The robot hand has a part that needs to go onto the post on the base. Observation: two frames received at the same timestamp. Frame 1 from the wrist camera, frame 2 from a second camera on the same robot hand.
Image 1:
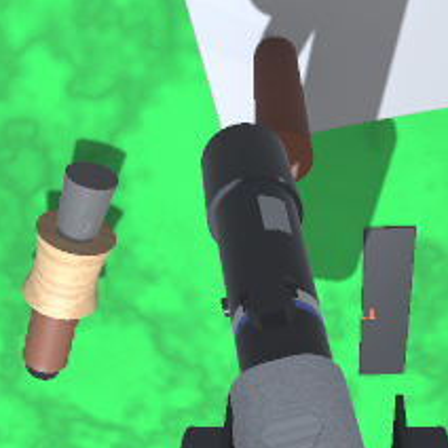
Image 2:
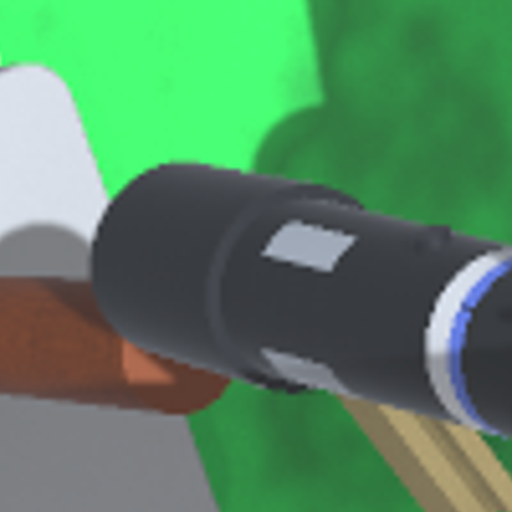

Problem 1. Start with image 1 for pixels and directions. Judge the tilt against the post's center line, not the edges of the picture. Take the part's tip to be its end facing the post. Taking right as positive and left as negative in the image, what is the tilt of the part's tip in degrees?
-6°

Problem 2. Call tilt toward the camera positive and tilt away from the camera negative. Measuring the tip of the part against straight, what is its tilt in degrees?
+3°

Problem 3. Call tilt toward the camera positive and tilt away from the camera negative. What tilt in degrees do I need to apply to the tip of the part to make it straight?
-3°

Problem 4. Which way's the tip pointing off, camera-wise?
Toward the camera.

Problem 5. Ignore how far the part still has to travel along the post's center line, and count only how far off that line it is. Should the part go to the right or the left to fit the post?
It should go to the right.

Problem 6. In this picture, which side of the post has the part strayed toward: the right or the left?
It has strayed toward the left.
